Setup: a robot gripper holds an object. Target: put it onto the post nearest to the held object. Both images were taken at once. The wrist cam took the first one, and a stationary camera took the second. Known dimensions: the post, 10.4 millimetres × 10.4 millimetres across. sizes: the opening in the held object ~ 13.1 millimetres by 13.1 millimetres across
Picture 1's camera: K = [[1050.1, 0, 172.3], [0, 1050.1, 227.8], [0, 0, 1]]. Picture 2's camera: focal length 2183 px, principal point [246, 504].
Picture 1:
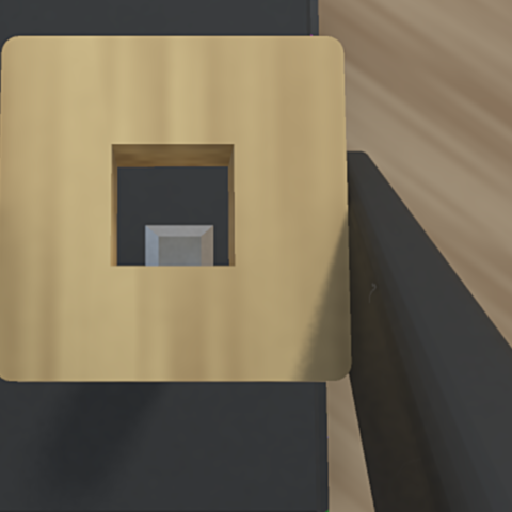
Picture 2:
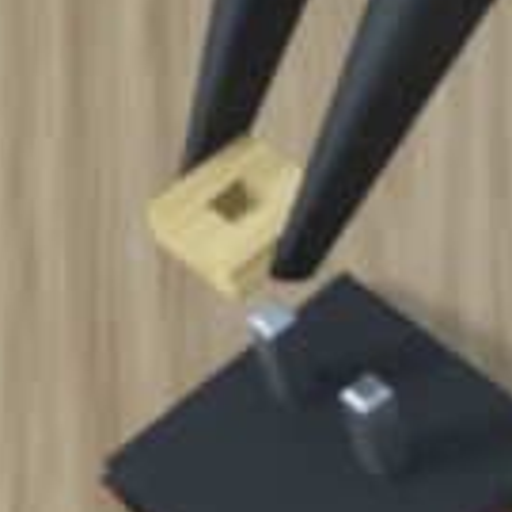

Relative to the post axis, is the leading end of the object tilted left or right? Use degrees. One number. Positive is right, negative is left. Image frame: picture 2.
0

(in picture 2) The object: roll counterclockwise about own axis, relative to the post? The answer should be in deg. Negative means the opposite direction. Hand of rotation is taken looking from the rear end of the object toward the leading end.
0

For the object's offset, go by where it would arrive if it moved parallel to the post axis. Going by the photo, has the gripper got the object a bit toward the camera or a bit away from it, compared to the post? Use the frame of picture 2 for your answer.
A bit toward the camera, 0.9 mm.

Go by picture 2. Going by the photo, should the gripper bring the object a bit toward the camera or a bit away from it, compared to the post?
A bit away from the camera, 0.9 mm.

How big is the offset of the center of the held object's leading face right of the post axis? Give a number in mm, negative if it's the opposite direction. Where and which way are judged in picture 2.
0.5
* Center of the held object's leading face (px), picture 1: [172, 221]
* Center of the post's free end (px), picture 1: [179, 257]
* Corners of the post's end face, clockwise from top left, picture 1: [158, 236], [200, 236], [201, 278], [158, 278]
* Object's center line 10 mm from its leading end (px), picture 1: [172, 207]
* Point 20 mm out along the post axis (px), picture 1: [180, 239]
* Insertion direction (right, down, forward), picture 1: [0.00, 0.15, 0.99]
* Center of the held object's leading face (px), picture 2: [247, 231]
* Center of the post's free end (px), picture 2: [271, 314]
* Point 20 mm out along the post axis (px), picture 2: [256, 267]
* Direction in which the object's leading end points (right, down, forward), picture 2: [0.21, 0.58, 0.79]
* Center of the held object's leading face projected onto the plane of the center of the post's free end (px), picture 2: [273, 316]
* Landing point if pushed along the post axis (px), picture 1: [172, 257]

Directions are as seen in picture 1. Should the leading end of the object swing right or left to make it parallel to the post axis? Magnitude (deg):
0°
